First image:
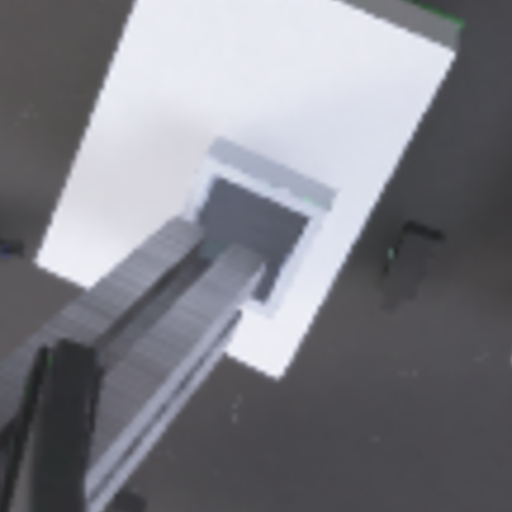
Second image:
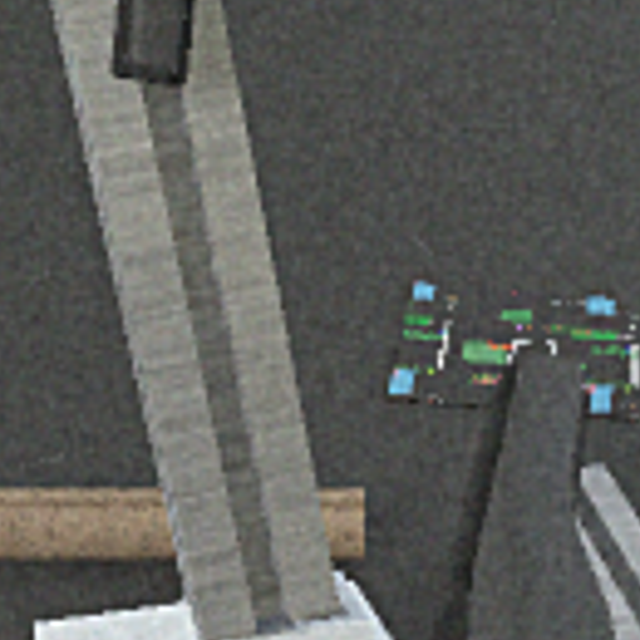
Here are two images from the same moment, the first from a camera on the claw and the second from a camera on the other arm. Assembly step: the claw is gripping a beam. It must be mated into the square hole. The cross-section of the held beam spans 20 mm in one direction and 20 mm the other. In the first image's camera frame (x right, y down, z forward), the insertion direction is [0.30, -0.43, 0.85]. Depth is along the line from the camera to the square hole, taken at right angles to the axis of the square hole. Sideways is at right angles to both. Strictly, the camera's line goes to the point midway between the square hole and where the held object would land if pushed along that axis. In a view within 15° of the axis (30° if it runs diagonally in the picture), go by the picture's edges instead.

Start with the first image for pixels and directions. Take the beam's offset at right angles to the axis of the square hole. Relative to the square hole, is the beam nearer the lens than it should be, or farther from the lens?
Farther
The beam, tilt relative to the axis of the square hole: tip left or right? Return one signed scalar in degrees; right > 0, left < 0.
6
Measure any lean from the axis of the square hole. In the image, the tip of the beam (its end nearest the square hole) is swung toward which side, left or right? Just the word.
right
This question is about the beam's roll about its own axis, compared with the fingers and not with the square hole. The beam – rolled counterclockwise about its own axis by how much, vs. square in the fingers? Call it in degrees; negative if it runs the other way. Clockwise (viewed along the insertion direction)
3
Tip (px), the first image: (203, 279)
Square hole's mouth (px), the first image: (239, 240)
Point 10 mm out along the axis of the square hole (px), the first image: (230, 258)
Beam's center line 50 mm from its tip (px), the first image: (111, 377)
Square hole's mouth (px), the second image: (274, 605)
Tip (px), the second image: (262, 607)
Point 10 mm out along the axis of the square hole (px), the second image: (268, 544)
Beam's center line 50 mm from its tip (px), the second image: (193, 282)
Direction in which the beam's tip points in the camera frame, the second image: [0.15, 0.95, 0.29]
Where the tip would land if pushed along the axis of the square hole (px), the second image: (264, 626)
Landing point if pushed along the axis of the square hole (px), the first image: (206, 274)
